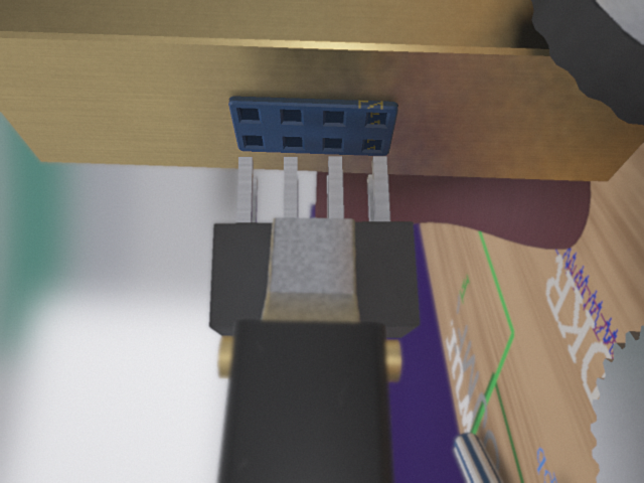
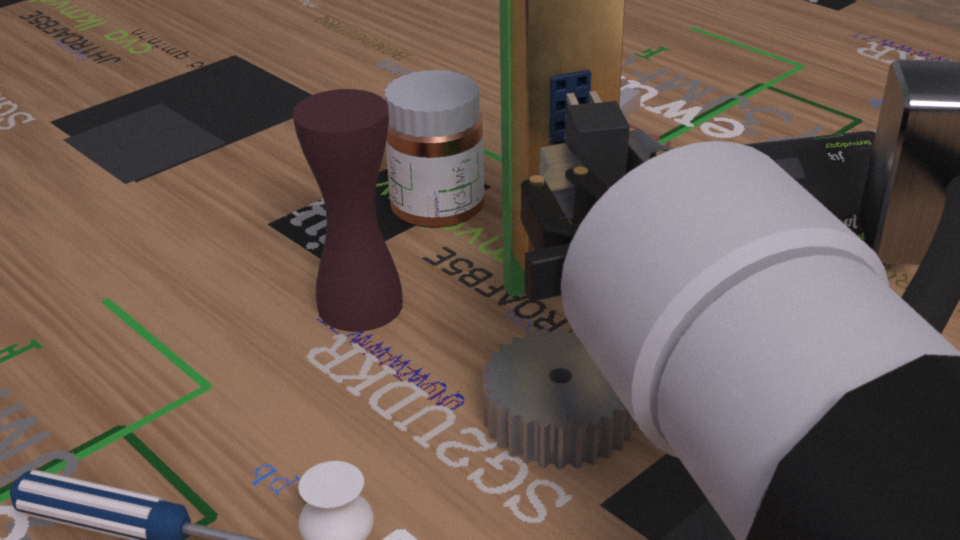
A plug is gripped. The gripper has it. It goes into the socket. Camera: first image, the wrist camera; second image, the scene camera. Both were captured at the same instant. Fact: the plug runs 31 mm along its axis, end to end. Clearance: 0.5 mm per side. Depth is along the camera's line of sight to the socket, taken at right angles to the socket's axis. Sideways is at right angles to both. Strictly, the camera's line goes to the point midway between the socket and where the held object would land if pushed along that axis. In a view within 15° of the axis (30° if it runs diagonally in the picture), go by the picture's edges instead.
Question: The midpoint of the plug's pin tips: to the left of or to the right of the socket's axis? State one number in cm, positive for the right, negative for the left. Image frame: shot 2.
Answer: -0.05
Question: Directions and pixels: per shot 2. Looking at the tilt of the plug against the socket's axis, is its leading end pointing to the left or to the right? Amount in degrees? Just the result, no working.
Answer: right, 10 degrees
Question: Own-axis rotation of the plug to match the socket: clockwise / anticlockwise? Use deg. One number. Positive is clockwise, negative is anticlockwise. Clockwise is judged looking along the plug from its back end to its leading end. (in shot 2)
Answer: 0
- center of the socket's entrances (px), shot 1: (313, 131)
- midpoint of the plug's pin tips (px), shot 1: (312, 168)
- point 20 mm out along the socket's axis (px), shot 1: (308, 221)
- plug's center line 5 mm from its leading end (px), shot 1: (313, 193)
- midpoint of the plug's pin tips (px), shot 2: (579, 125)
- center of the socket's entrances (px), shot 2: (571, 114)
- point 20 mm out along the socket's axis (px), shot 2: (594, 139)
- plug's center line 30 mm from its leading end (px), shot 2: (600, 170)
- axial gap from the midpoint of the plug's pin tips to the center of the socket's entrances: 0.84 cm
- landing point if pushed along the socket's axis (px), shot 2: (570, 115)
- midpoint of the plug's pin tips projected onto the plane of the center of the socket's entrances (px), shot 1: (314, 133)
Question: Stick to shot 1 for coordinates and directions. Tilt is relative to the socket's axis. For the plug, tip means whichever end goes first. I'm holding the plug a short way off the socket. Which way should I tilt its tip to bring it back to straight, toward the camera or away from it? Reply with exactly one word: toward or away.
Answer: away
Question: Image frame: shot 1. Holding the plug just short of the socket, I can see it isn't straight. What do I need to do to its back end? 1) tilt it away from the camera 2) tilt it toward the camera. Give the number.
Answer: 2
